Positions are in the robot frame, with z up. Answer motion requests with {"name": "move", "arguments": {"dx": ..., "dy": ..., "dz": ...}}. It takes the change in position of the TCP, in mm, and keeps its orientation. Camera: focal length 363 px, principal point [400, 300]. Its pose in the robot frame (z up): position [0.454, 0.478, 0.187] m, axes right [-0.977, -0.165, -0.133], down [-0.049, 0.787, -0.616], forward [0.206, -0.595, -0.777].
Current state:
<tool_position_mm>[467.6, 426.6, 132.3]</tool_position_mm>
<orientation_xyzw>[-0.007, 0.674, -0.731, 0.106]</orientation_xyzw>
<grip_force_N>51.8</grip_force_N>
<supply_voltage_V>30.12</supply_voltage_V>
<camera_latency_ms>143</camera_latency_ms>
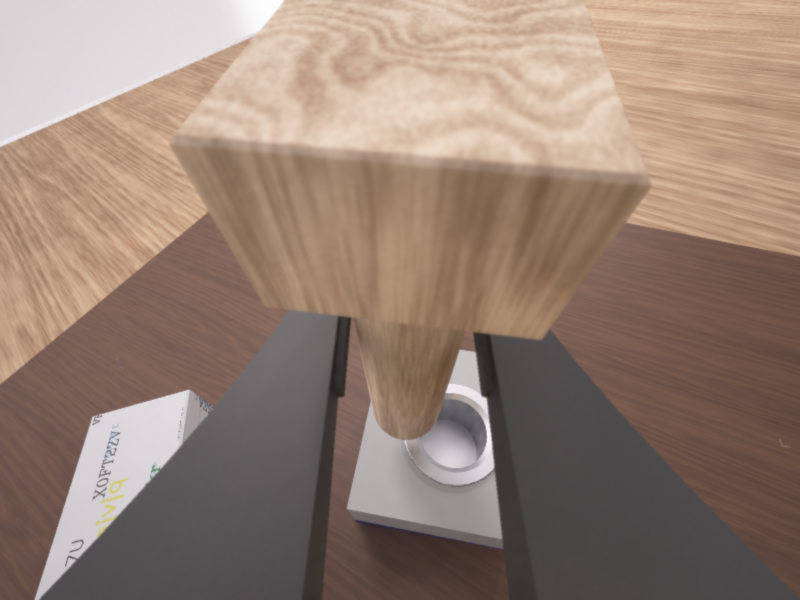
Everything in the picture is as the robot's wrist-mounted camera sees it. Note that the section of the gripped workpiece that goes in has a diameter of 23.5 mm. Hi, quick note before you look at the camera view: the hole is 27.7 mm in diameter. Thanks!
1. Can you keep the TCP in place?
{"name": "move", "arguments": {"dx": 0.0, "dy": 0.0, "dz": 0.0}}
